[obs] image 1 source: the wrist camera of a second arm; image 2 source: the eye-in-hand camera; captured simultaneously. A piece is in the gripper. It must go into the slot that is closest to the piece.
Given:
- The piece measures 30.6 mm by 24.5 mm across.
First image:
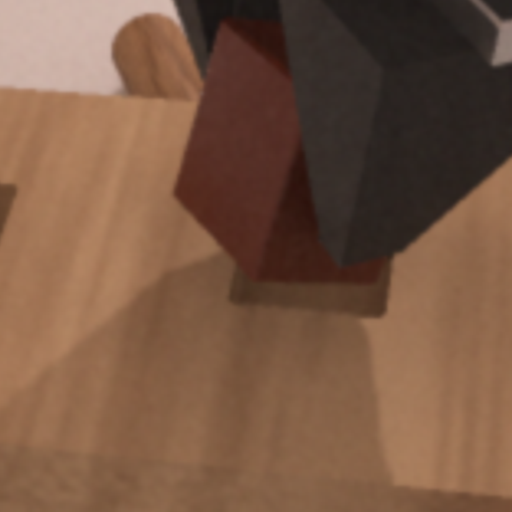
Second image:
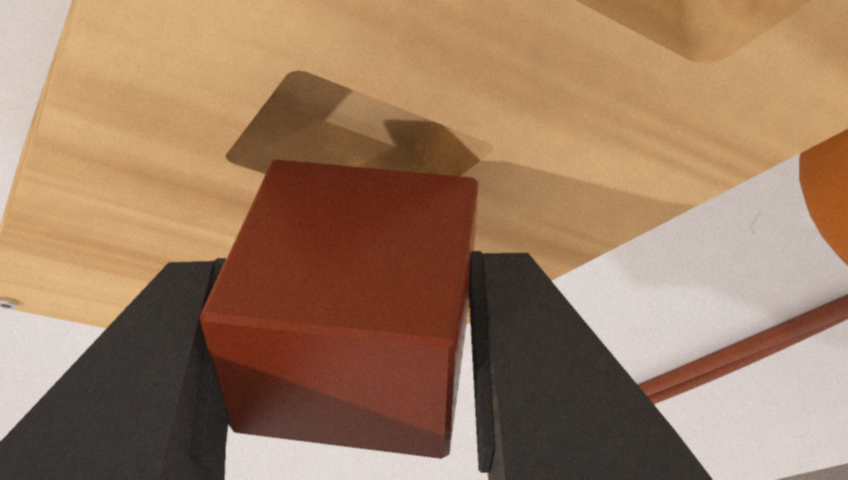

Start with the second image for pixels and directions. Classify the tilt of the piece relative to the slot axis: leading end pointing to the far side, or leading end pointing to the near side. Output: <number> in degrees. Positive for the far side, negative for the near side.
20

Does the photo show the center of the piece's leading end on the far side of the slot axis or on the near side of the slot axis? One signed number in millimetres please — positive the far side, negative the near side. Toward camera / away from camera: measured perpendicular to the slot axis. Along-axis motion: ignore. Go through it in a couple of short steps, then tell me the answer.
The second image: leading end at (376, 228), slot at (357, 153)
The first image: leading end at (272, 240), slot at (316, 250)
Let g be the gap along the axis, d the offset away from the second image's camera, and s the offset to the right in the second image
s ≈ 3.5 mm
In the second image it looks 11.2 mm out along the axis: 0.84 g + 0.54 d - 0.01 s = 11.2
In the first image it looks -7.4 mm across the axis (right is positive): -0.92 d + 0.39 s = -7.4
Solving: g = 7.3 mm, d = 9.5 mm
So: 9.5

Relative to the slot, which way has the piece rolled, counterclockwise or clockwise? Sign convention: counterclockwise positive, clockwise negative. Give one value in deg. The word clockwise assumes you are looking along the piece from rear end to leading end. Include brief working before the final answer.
Across its leading end, its midline runs from (284, 219) to (470, 237)
Matched to the slot, that would run from (294, 180) to (452, 272)
So it's rolled about 33° counterclockwise
So: 33

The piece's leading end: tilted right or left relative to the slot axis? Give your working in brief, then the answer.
Leading end at (376, 228)
30 mm back along its center line: (334, 383)
If it were straight, that would be at (366, 420)
The difference has a component of 34.0 px left
At about 7.57 px/mm, that's 34.0 / 7.57 = 4.5 mm
Its rear end leans asin(4.5 / 30) = 9° that way, so its leading end points right
So: Right
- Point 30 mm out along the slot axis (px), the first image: (324, 101)
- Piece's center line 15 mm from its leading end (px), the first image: (298, 157)
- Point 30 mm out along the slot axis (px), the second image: (344, 346)
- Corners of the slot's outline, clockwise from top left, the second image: (292, 66), (498, 146), (405, 218), (221, 160)
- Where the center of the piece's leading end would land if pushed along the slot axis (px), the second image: (378, 187)
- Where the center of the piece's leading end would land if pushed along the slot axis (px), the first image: (270, 275)
